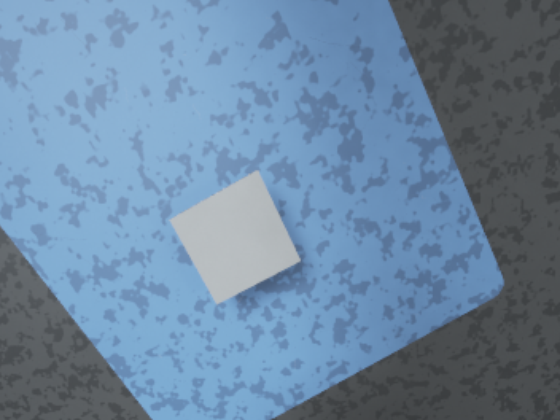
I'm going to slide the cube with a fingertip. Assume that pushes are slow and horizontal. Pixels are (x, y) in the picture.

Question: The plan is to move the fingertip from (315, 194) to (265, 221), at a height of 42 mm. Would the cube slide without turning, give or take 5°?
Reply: Yes.
